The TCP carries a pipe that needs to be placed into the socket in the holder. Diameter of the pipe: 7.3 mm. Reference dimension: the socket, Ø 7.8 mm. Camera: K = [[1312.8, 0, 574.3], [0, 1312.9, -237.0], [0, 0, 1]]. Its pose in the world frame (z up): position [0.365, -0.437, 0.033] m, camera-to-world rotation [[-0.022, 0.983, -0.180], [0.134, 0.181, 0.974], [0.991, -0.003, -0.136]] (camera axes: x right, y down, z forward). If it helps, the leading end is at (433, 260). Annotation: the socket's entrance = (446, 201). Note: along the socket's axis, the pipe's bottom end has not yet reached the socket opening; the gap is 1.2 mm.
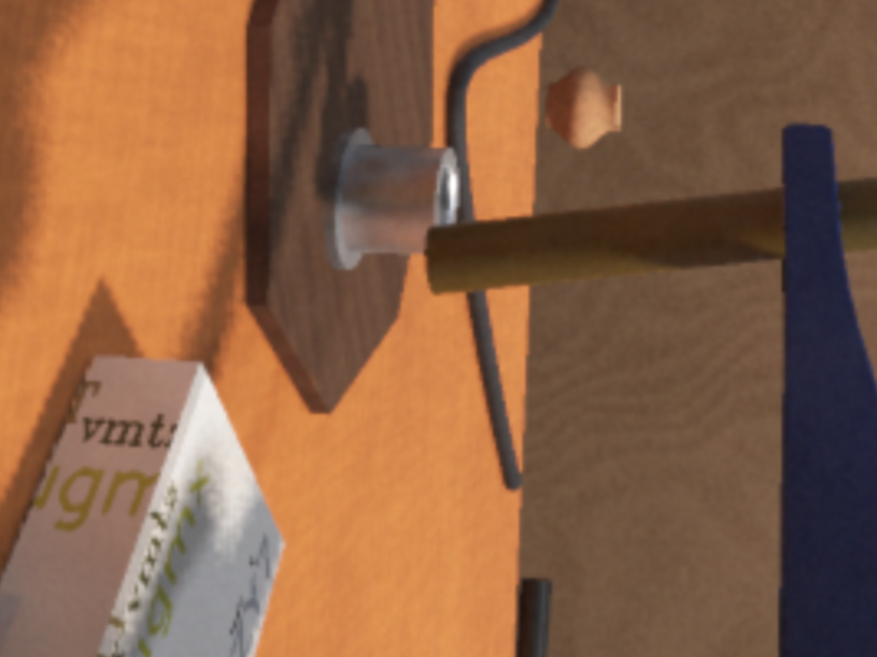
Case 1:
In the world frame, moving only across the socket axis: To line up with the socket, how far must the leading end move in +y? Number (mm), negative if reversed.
10.8
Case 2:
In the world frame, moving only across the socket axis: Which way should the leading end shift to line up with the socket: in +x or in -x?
-x
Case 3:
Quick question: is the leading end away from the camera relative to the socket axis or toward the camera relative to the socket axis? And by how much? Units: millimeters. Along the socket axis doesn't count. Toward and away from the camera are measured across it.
Toward, 9.8 mm
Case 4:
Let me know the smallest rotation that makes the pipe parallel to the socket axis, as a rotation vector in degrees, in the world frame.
[0, 8, 0]
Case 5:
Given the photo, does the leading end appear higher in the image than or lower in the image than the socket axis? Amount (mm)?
Lower, 6.5 mm
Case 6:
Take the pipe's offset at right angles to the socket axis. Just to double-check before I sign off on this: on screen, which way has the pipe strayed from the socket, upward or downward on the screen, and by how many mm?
Downward, 6.5 mm
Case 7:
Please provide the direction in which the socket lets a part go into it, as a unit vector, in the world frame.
[0.00, 0.00, -1.00]
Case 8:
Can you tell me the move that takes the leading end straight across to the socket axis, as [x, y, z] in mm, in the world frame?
[-4.8, 10.8, 0.0]
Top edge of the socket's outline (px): (449, 167)
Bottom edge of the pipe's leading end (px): (435, 295)
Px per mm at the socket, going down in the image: 8.7
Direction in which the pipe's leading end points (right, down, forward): [-0.98, 0.15, 0.12]
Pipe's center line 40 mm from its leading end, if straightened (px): (795, 278)
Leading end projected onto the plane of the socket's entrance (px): (423, 259)
